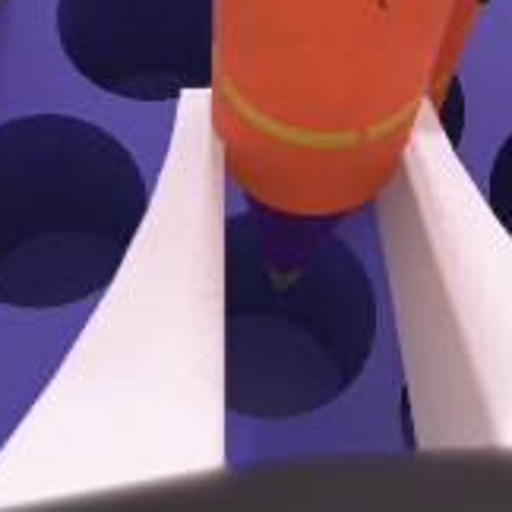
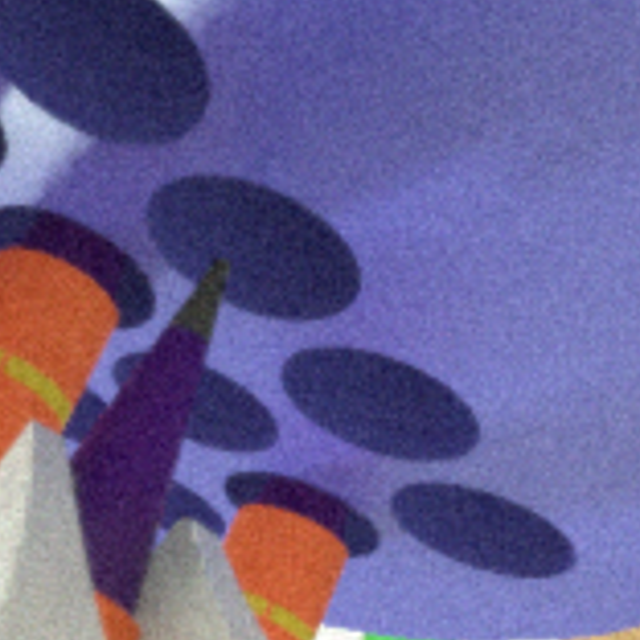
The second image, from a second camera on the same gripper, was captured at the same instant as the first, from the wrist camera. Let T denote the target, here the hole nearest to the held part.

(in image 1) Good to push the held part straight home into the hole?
Not yet. Move the held part 2.8 mm toward the viewer. Then guide it straight in.

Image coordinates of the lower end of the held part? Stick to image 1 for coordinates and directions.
(281, 283)

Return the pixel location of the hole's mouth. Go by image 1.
(269, 310)

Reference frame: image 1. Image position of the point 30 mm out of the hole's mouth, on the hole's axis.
(287, 200)

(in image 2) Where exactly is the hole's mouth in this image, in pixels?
(250, 252)

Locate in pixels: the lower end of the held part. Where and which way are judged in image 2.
(223, 262)

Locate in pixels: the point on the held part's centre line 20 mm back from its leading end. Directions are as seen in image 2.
(144, 425)

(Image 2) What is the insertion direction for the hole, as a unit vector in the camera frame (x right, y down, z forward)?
[0.43, -0.83, 0.35]

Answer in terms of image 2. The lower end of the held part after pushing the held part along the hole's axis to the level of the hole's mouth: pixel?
(227, 254)

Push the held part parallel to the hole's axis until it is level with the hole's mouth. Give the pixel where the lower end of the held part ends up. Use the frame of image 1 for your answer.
(280, 287)

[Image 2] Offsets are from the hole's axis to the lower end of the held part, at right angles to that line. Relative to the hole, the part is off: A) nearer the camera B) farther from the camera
B

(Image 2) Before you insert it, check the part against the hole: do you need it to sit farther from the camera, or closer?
Closer
